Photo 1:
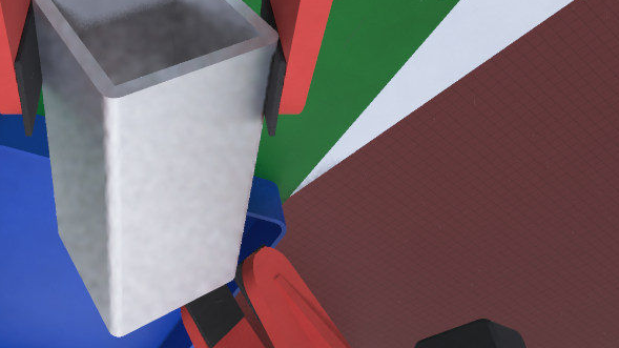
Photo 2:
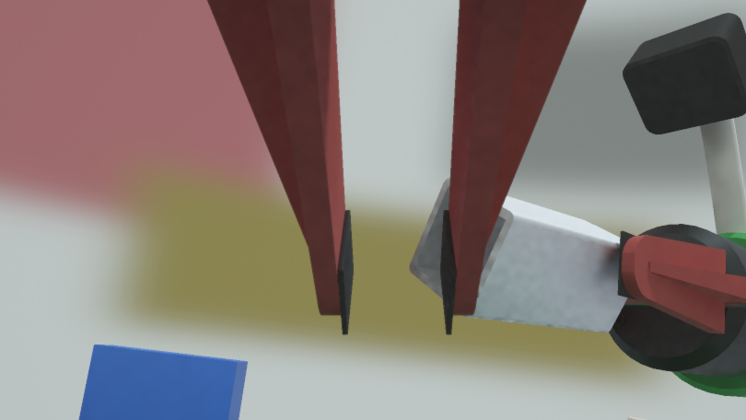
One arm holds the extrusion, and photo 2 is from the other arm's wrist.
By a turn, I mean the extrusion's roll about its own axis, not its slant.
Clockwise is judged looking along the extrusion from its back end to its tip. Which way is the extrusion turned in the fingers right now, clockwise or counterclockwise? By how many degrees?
counterclockwise, 29°

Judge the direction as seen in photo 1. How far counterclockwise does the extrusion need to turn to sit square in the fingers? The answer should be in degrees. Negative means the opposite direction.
-29

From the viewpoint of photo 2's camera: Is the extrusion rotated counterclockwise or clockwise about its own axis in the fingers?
clockwise
